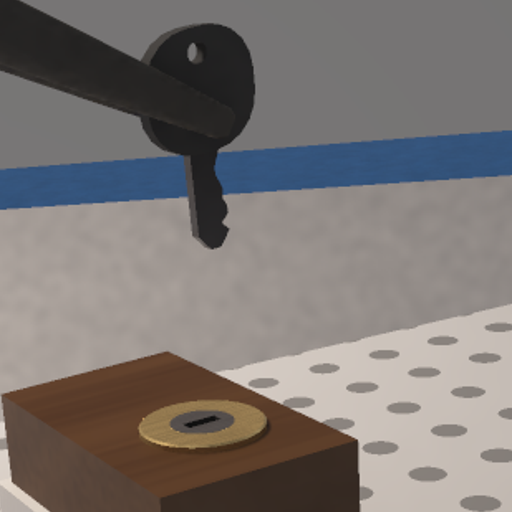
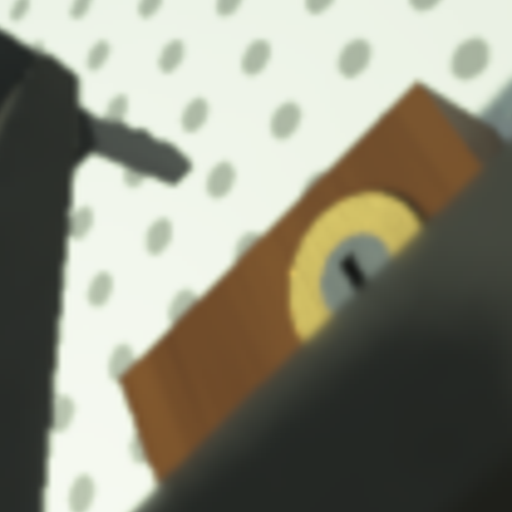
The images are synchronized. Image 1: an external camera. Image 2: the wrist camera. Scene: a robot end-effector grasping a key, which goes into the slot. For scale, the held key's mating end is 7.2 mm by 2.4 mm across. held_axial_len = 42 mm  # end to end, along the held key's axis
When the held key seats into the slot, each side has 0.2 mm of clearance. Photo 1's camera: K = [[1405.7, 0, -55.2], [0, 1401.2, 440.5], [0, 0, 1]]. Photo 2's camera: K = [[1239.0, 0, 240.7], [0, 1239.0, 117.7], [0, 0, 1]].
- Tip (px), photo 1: (213, 247)
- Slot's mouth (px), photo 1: (202, 421)
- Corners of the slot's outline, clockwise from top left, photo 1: (182, 424), (214, 415), (221, 419), (189, 428)
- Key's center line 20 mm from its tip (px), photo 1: (202, 145)
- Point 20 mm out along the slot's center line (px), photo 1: (195, 328)
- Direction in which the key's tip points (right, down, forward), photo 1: [0.17, 0.91, 0.38]
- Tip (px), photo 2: (186, 168)
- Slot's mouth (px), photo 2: (355, 275)
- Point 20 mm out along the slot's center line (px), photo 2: (266, 238)
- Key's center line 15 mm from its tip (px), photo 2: (101, 133)
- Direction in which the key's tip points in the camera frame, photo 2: [0.65, 0.31, 0.70]
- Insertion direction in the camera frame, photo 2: [0.67, 0.34, 0.66]
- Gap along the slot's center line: 37 mm
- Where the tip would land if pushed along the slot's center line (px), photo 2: (358, 246)
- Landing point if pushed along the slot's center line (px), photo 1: (224, 421)
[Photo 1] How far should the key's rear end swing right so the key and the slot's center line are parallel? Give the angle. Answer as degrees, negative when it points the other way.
2
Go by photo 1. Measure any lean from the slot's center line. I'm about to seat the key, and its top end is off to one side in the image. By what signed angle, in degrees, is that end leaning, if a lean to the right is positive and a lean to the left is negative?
-2°
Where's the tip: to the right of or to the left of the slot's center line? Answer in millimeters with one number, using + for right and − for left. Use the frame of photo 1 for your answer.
4
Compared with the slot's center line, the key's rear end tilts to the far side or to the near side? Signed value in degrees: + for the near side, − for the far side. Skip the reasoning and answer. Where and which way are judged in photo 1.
2
